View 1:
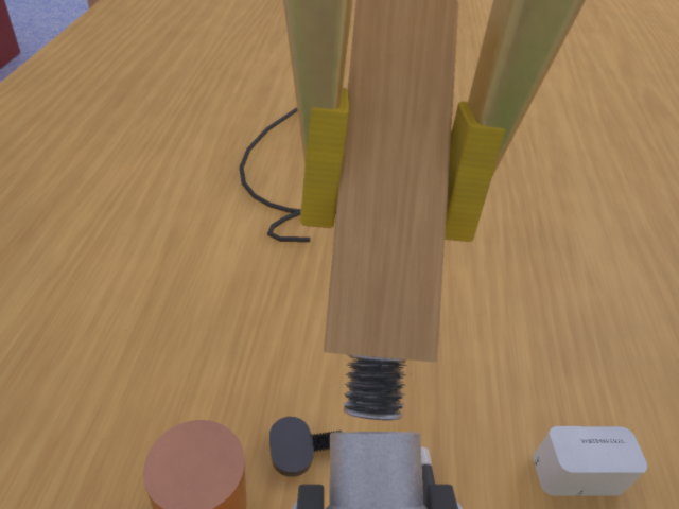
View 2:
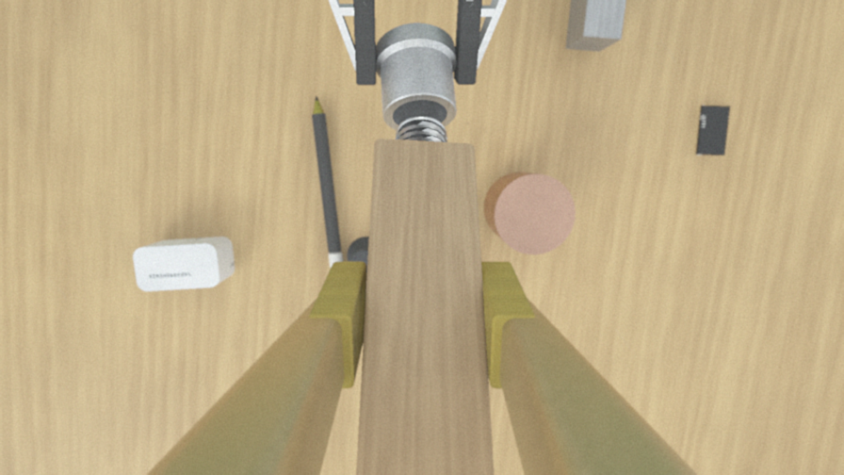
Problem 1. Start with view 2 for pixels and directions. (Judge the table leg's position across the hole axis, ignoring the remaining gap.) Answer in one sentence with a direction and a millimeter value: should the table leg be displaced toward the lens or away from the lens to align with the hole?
It should be displaced 2.6 mm toward the lens.
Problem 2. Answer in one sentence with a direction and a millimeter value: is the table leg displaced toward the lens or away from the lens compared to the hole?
It is displaced 2.6 mm away from the lens.
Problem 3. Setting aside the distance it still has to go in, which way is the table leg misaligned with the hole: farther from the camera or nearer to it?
Farther
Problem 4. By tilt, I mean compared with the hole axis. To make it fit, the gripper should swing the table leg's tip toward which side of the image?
Left
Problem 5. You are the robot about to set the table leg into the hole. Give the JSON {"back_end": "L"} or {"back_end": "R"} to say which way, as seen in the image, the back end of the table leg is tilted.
{"back_end": "L"}
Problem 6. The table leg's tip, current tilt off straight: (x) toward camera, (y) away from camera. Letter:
y
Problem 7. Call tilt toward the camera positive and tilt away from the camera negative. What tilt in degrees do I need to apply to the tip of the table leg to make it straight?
+12°
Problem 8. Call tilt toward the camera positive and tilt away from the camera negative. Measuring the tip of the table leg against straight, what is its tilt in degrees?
-12°
